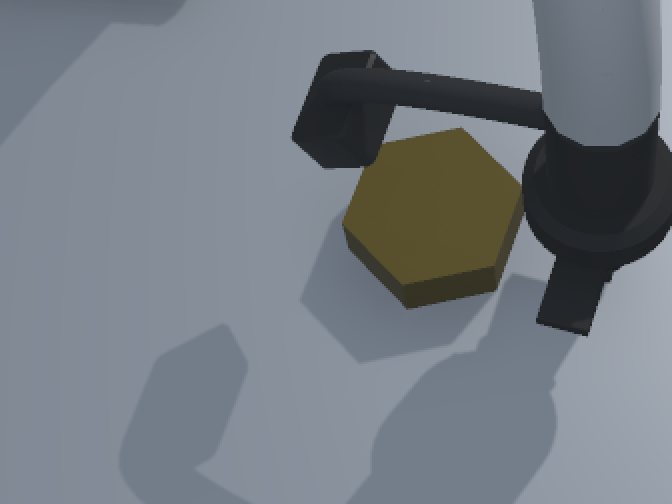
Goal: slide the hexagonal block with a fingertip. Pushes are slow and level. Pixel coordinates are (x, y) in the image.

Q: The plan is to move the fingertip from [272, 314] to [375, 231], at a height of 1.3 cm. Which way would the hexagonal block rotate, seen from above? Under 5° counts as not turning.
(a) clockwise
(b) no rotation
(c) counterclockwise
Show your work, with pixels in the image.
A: In the image, it goes mostly right.
The center of mass is at [434, 218].
The push's line passes above the center of mass.
Pushing right, above the center of mass, turns it clockwise.
Answer: a
